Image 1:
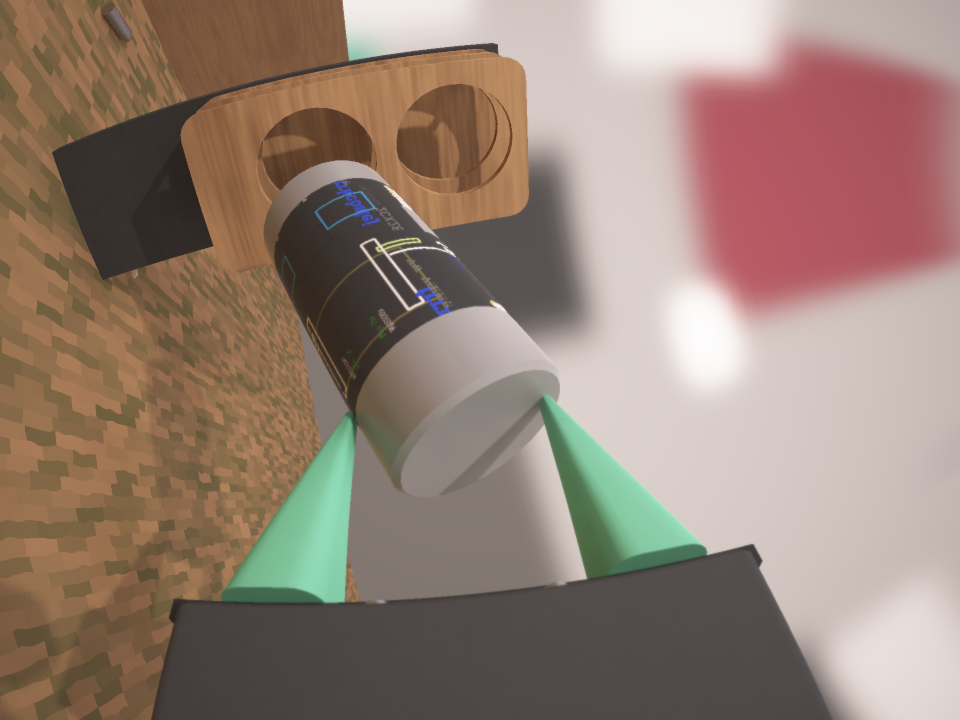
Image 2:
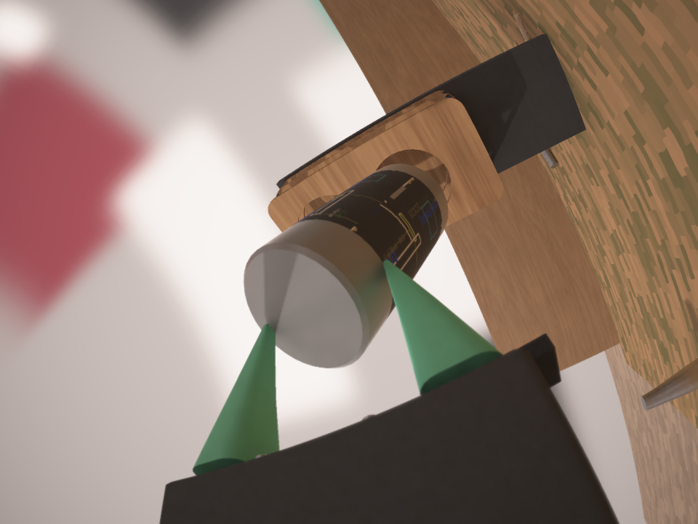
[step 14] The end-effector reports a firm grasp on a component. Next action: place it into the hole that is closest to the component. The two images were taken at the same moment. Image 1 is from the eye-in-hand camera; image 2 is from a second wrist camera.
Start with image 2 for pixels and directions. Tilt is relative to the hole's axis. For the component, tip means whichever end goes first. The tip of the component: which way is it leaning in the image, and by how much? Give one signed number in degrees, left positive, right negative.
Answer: -21°
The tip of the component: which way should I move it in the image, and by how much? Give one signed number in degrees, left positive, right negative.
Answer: 21°
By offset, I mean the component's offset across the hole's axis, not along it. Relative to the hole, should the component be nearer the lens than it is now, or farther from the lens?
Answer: Farther
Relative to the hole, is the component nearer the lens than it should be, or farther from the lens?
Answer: Nearer
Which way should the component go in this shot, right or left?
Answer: It should go right.
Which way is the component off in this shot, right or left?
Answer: It's off to the left.
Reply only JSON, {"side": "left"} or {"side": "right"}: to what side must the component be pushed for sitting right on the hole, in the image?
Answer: {"side": "right"}
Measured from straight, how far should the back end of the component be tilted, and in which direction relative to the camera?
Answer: 5°, away from the camera
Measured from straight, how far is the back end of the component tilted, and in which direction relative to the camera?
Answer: 5°, toward the camera
